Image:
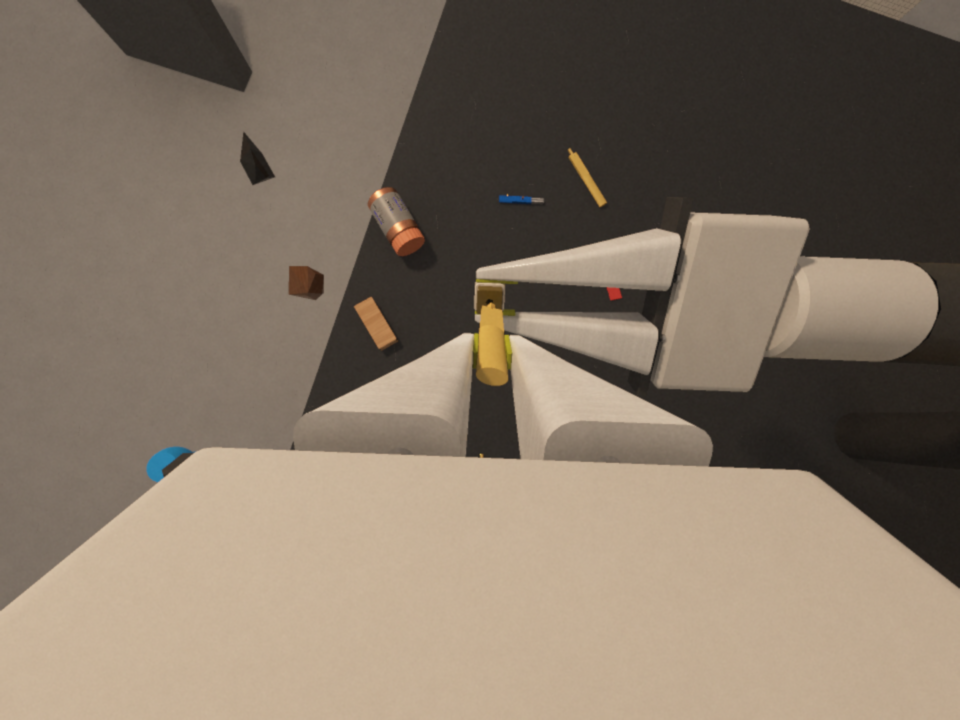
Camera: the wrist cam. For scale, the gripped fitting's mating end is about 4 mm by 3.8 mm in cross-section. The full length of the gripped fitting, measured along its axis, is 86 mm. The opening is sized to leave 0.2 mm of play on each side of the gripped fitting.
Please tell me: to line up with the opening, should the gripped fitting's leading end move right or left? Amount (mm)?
left, 1.0 mm

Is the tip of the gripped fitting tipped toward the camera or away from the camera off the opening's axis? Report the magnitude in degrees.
0 degrees

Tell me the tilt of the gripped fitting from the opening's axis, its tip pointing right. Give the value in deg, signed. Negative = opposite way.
0

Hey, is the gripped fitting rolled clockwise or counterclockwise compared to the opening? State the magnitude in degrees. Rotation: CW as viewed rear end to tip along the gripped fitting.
Can't tell exactly from this view: probably between 29 degrees clockwise and 4 degrees counterclockwise. I'd look again from closer, or from another side.

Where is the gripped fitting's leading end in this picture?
[491, 306]

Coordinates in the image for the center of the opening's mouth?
[489, 302]

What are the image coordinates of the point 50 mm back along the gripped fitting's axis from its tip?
[491, 339]

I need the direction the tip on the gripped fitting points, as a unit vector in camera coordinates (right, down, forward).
[0.02, -0.41, 0.91]

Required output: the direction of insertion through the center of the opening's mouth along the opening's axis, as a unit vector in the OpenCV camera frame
[0.02, -0.41, 0.91]

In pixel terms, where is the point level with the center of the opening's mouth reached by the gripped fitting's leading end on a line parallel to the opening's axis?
[491, 304]

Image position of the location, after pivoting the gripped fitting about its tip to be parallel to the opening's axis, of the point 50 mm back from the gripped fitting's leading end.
[491, 339]
